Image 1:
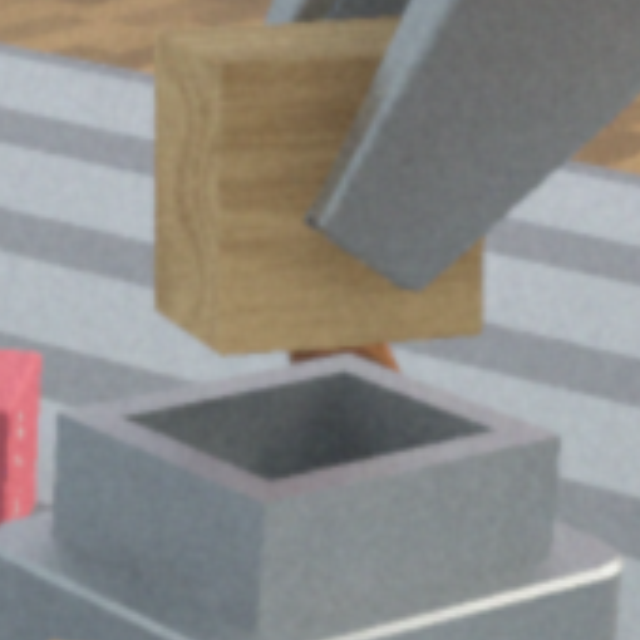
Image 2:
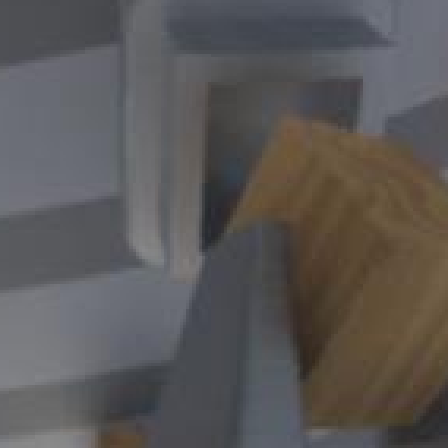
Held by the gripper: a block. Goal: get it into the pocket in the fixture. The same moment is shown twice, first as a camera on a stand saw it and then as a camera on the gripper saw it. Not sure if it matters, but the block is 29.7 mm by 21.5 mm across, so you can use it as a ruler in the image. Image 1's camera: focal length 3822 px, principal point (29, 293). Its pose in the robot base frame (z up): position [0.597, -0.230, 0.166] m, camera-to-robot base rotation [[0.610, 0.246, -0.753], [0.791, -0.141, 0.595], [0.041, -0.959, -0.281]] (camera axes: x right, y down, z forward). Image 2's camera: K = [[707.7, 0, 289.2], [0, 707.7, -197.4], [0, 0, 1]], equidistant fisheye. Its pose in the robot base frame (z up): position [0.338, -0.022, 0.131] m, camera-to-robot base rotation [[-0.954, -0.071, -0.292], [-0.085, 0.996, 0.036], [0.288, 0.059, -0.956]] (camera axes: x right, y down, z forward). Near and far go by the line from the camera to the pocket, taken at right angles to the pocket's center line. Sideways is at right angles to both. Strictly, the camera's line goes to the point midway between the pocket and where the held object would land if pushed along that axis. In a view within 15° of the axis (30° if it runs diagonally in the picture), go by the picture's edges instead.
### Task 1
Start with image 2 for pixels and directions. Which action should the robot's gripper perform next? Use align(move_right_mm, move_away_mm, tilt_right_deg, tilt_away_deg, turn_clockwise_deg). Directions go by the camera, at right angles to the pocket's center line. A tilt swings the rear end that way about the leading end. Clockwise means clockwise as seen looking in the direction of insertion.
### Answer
align(-0.2, -0.7, -4, -2, -21)
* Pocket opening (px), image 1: (309, 423)
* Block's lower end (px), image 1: (315, 323)
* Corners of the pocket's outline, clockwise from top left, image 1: (120, 417), (344, 370), (497, 430), (269, 481)
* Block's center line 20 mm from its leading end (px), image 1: (317, 142)
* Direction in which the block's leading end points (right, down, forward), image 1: [0.01, 0.97, 0.23]
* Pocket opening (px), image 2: (279, 171)
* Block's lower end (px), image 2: (303, 211)
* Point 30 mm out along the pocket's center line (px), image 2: (346, 288)
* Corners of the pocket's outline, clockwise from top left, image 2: (208, 84), (363, 76), (340, 240), (199, 254)
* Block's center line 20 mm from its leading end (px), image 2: (363, 293)
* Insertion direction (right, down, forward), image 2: [-0.29, -0.06, 0.96]
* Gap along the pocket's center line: 11.2 mm
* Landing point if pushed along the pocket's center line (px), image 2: (282, 173)
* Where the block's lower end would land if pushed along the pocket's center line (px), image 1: (309, 421)
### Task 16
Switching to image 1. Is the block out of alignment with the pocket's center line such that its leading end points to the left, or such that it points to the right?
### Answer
Right
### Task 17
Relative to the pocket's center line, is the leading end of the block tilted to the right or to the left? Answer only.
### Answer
Right
